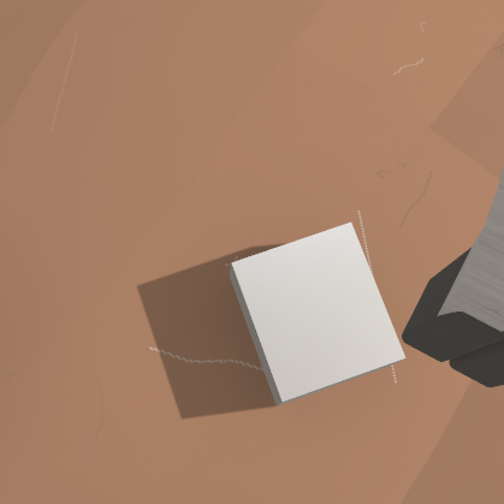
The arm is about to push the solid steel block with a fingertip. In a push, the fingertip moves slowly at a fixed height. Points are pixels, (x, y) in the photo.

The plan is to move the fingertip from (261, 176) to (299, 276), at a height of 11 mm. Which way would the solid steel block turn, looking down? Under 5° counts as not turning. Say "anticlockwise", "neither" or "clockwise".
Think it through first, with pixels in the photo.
In the photo, it goes mostly down.
The center of mass is at (313, 315).
The push's line passes through the center of mass.
Pushing down, through the center of mass, slides it with almost no turn.
Answer: neither
